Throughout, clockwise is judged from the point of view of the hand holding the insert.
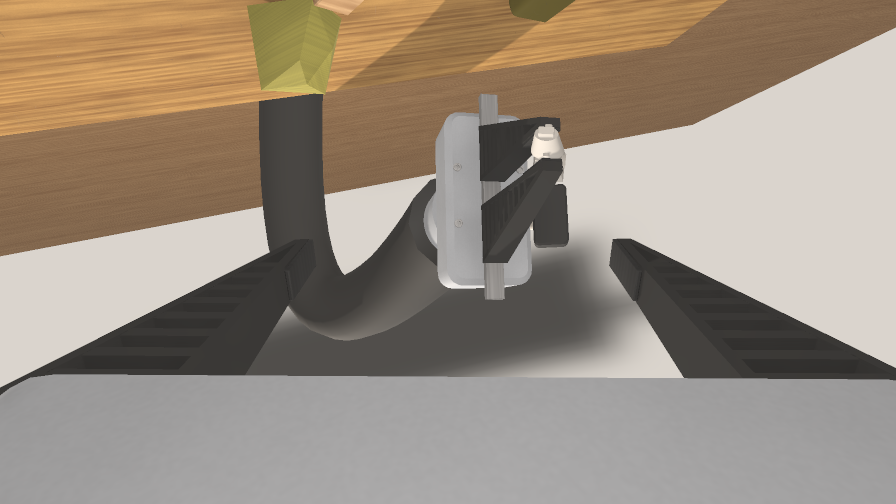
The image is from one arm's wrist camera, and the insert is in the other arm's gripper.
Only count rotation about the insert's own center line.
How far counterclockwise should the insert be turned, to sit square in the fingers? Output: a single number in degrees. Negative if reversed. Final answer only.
-8
